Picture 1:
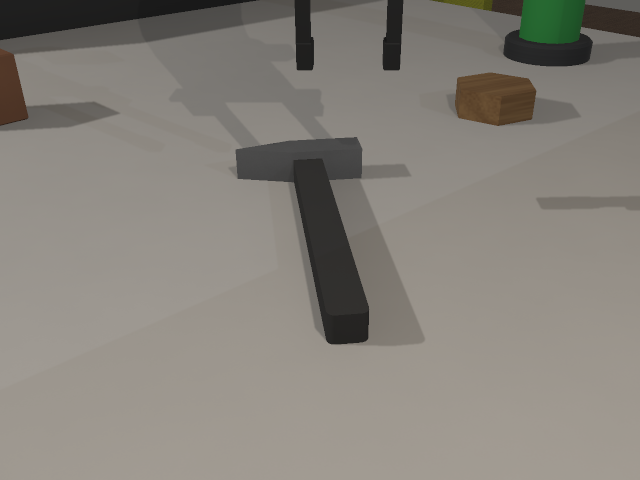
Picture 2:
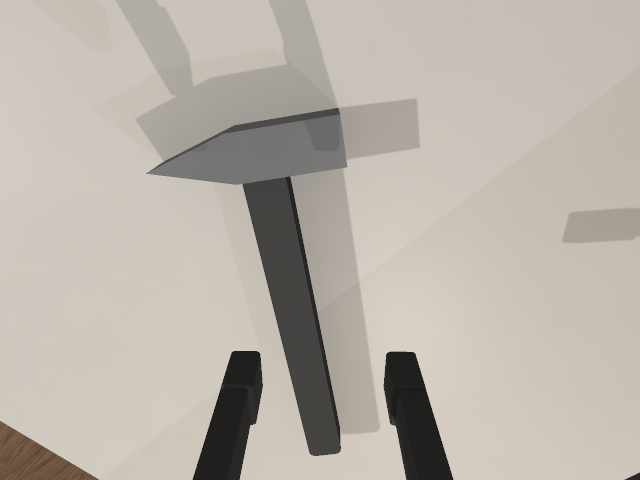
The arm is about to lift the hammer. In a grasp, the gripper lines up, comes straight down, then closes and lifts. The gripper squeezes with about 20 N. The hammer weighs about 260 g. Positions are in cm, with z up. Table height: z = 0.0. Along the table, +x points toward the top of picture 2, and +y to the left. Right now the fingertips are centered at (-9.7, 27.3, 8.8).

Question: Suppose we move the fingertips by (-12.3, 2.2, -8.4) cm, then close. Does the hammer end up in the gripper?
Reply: No

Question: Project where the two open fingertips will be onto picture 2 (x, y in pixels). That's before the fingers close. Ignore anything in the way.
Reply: (256, 428) and (317, 429)
